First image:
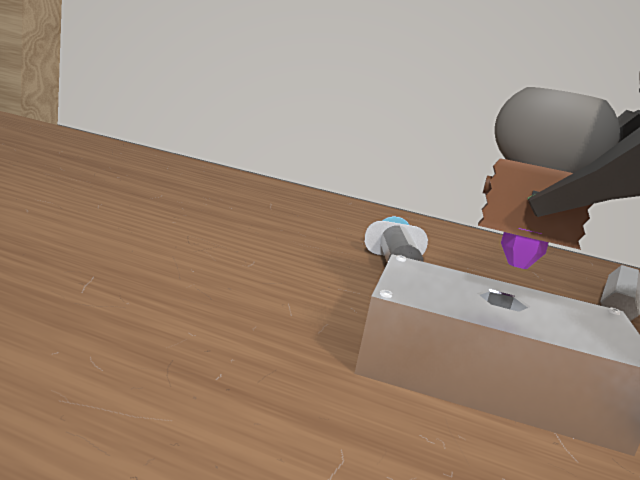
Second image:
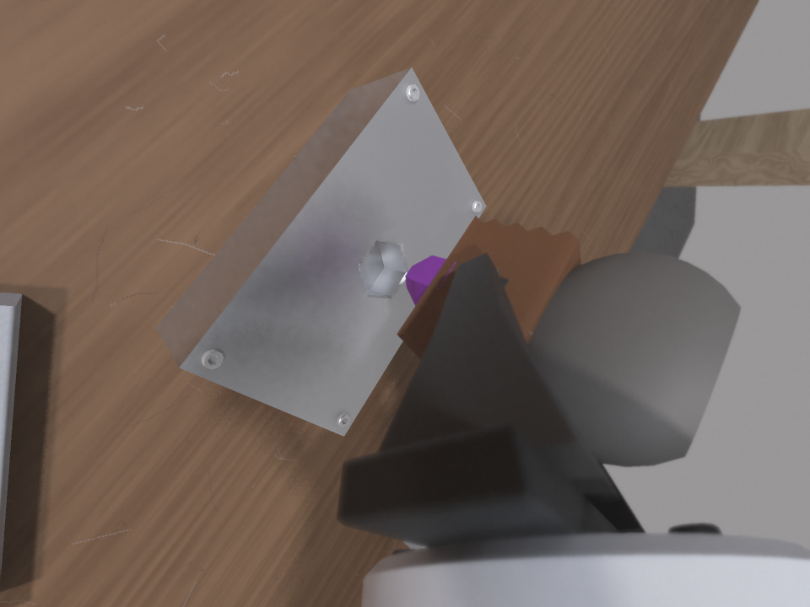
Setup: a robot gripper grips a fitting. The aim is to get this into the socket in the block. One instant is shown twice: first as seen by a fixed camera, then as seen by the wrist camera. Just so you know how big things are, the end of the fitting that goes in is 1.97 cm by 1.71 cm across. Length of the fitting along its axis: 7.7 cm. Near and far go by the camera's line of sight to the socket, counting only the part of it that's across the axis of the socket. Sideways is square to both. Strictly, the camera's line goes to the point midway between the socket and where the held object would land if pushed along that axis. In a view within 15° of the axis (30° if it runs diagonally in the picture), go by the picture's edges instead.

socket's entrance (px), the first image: (503, 299)
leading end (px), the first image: (517, 266)
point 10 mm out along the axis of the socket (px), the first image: (509, 280)
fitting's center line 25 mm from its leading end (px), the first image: (532, 212)
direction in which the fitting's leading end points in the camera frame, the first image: [-0.21, 0.96, 0.16]
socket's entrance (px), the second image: (385, 269)
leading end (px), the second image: (413, 277)
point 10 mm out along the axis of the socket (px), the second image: (403, 274)
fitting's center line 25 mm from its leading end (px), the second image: (478, 299)
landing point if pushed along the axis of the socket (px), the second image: (379, 268)
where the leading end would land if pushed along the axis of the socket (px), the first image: (507, 302)
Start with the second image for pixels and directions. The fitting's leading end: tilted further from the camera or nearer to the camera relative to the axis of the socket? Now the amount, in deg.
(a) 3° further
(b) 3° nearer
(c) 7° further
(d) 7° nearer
d
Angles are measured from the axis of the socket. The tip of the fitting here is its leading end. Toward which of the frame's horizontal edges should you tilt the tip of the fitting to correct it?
Toward the bottom edge
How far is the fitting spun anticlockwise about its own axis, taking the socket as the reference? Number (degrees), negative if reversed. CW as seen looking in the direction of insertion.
-2
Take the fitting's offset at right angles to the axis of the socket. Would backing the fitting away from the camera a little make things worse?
No
